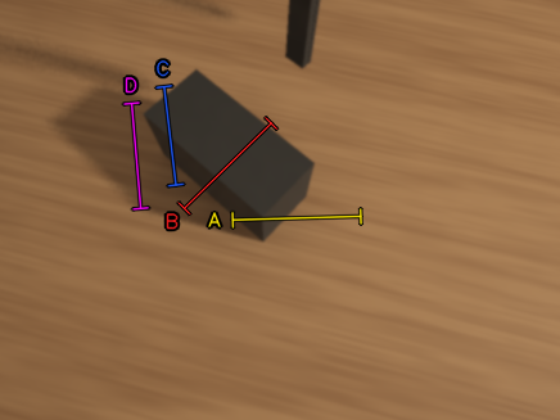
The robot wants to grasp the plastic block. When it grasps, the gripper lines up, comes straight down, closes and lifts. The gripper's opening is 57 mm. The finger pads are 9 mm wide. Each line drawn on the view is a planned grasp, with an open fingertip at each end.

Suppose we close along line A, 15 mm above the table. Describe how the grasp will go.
It slips out as the fingers close.
